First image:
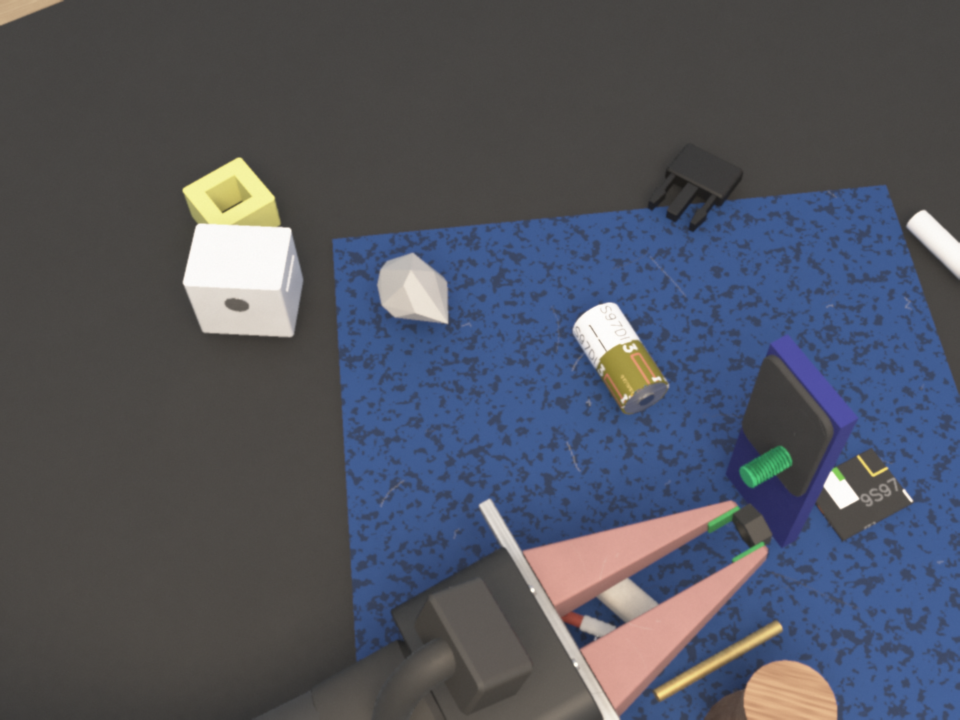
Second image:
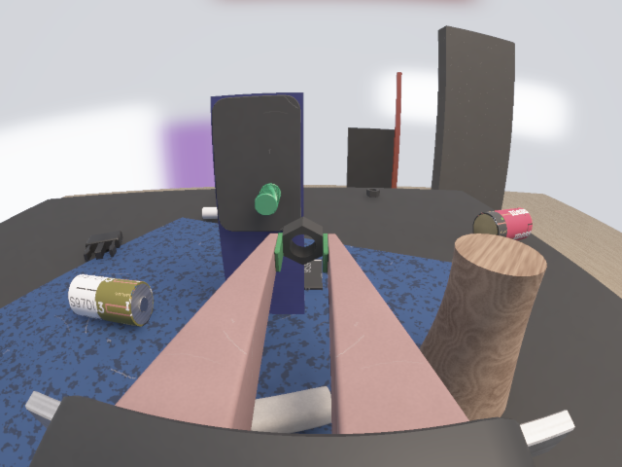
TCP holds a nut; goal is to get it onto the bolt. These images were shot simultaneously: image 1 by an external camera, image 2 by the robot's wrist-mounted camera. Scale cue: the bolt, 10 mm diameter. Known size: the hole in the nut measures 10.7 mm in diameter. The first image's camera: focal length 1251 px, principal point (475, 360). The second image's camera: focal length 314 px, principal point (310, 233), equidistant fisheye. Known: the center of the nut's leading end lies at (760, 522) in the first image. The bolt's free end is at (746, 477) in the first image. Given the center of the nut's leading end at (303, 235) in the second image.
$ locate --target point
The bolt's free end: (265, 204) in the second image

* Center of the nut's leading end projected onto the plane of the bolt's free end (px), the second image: (303, 234)
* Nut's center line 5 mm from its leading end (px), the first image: (750, 528)
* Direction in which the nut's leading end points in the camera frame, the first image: [0.87, -0.48, 0.11]
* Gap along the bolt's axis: 2 mm
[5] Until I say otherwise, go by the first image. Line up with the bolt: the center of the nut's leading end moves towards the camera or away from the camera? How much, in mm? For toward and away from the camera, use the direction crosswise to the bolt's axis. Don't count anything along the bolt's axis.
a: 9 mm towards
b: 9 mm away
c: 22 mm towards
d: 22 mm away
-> a
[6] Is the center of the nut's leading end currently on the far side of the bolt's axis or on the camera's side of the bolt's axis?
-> Far side
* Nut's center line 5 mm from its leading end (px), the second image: (303, 241)
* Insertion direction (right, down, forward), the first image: [0.86, -0.44, 0.24]
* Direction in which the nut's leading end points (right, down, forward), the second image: [0.01, -0.49, 0.87]
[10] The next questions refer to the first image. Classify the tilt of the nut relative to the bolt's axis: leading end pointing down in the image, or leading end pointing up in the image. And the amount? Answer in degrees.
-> 0°
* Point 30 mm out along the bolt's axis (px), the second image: (255, 231)
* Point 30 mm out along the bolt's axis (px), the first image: (686, 512)
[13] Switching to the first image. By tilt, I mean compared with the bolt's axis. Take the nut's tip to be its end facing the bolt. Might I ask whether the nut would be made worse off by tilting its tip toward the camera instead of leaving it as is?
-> Yes
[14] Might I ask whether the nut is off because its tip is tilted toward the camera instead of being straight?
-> Yes
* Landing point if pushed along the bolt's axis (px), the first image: (763, 520)
